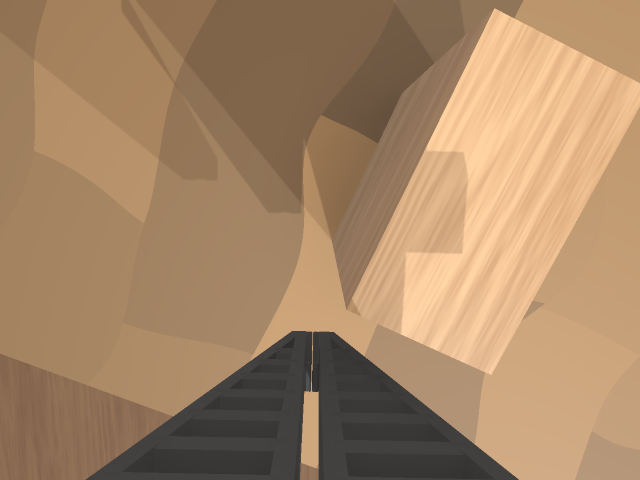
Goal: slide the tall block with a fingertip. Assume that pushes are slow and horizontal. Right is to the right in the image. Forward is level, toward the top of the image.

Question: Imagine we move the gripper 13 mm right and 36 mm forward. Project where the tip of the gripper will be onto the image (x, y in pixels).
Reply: (353, 232)

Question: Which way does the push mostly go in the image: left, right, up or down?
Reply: up

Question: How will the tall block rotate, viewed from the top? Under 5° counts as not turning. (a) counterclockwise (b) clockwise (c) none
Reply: b
